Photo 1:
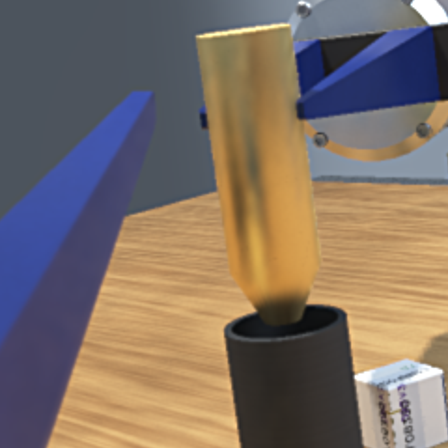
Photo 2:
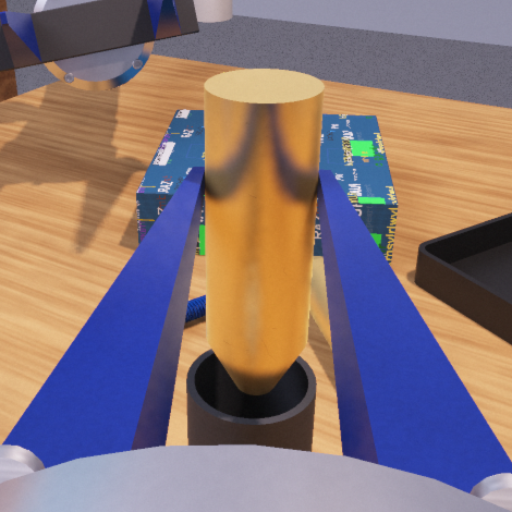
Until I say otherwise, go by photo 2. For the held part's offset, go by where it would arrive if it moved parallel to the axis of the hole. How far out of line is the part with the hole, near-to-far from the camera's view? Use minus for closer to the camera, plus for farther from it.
-1.3 mm

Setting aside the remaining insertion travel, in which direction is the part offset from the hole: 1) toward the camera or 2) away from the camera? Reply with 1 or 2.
1

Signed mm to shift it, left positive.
1.0 mm

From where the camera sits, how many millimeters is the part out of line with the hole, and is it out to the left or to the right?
1.0 mm, to the right
